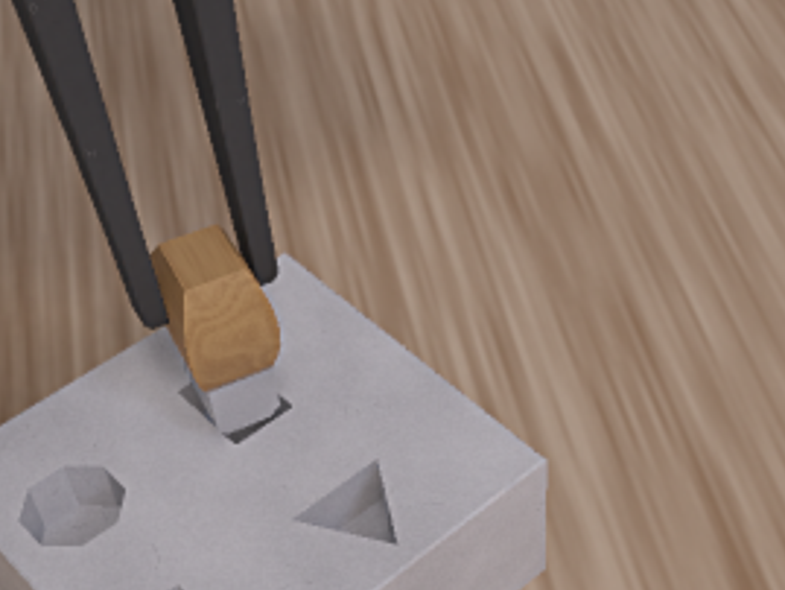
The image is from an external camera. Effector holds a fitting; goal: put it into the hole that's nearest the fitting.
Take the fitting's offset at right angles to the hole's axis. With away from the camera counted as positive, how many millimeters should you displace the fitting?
6 mm
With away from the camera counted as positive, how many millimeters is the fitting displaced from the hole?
-6 mm
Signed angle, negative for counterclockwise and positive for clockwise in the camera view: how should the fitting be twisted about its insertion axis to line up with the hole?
-14.9°
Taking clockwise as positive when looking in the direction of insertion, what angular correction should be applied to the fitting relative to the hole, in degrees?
-14.9°
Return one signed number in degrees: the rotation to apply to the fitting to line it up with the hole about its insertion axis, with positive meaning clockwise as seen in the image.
-14.9
